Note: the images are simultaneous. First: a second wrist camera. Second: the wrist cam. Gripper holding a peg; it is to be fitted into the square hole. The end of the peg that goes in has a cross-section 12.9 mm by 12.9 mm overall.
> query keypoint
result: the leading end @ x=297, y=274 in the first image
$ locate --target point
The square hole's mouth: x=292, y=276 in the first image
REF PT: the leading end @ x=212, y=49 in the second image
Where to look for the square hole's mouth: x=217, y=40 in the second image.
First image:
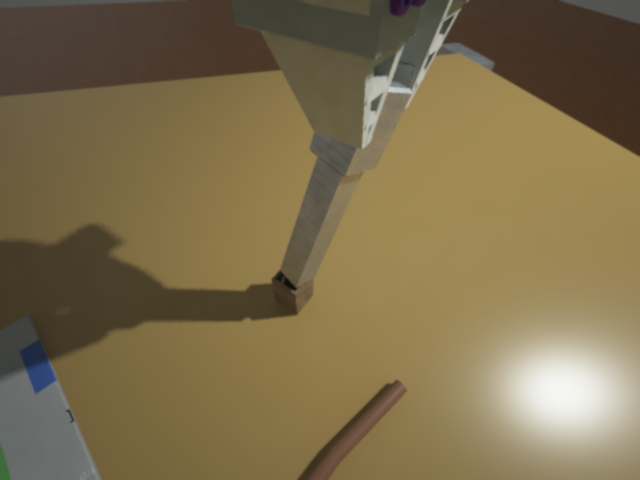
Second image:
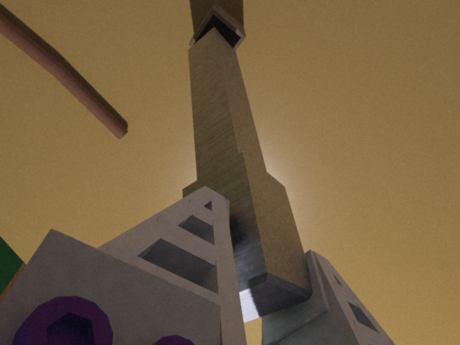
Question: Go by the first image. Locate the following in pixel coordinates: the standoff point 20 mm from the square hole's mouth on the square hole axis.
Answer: x=290, y=252
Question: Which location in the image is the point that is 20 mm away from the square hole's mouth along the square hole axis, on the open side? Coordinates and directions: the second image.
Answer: x=215, y=53
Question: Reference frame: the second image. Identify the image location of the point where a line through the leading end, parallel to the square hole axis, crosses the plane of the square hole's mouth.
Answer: x=212, y=47
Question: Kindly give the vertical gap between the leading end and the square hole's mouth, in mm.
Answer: 4
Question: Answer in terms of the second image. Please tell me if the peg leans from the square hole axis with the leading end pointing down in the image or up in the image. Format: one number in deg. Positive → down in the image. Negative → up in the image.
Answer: -16
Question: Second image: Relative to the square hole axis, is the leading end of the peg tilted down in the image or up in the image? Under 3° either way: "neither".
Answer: Up
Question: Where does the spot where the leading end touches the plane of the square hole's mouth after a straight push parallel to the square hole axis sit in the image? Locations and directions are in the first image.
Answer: x=297, y=278
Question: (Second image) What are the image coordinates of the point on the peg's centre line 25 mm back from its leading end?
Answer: x=218, y=88
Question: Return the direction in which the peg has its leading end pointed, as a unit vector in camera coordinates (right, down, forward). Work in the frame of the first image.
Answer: [-0.30, 0.71, 0.64]
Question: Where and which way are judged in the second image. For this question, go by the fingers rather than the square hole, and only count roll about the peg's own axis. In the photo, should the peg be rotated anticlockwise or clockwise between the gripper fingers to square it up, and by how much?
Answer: It should be rotated 14° anticlockwise between the fingers.
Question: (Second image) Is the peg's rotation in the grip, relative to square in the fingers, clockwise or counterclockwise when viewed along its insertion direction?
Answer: Clockwise
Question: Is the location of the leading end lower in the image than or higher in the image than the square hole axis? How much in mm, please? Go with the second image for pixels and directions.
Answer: 2 mm lower
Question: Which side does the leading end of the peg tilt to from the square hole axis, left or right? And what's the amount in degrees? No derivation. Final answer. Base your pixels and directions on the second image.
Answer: 7° left
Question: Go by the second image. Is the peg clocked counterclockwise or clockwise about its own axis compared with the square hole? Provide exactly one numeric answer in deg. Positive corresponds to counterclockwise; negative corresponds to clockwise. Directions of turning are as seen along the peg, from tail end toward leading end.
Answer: -13
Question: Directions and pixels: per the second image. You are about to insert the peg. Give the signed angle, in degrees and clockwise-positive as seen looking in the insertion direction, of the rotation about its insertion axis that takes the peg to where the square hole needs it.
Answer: -13°
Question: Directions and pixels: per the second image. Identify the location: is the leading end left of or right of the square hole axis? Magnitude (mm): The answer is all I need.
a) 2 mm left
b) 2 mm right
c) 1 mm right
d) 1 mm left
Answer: a
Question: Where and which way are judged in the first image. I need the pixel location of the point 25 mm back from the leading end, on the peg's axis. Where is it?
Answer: x=310, y=239
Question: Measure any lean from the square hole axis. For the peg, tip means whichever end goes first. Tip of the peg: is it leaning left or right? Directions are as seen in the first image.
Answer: Left.
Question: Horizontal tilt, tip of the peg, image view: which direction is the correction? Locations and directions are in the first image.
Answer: Right
